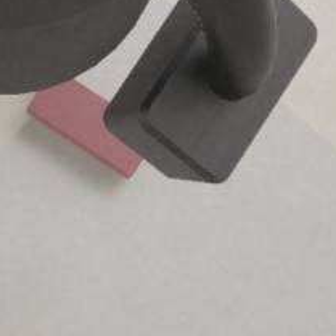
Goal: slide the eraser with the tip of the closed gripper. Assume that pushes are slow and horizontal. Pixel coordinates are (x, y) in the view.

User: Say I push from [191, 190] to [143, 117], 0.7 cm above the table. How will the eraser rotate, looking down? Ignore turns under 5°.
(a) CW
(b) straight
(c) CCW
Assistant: c
